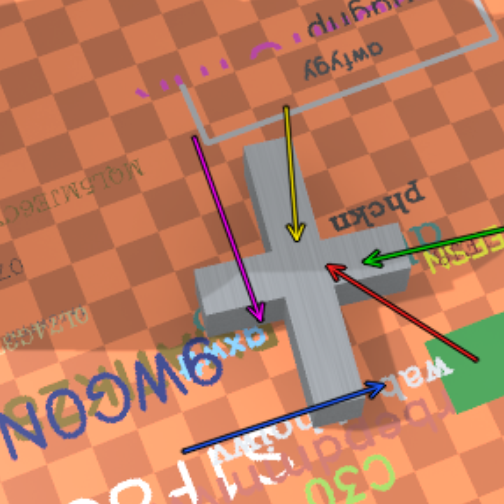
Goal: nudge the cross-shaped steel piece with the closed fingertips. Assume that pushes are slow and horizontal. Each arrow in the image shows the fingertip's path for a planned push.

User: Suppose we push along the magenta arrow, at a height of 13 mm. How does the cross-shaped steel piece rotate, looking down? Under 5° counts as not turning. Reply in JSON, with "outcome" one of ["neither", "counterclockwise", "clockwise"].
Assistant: {"outcome": "counterclockwise"}
